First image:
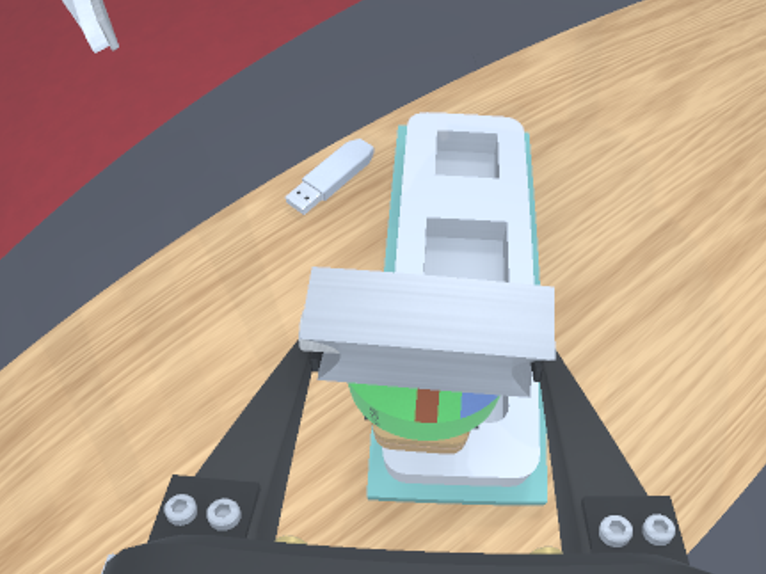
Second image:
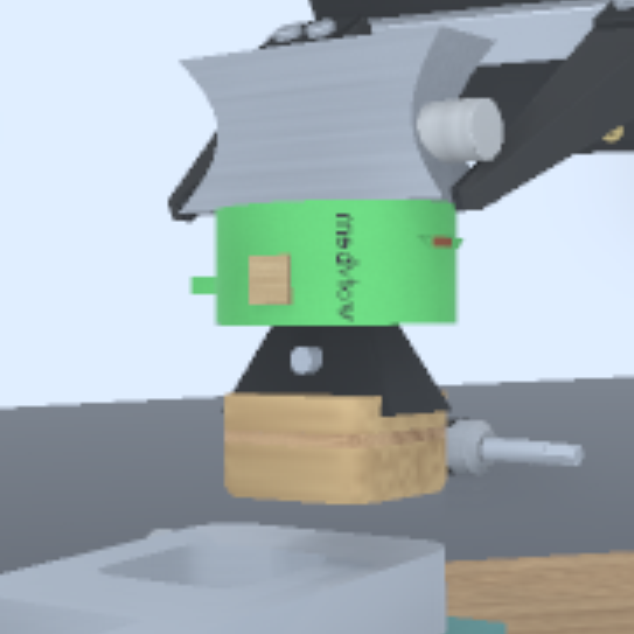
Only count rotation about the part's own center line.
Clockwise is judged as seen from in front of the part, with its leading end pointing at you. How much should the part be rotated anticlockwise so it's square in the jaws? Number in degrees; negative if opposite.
-2
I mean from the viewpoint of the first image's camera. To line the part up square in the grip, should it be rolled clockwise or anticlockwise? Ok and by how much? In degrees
Anticlockwise, 2°
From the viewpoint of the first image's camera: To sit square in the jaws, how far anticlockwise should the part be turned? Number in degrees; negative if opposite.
2
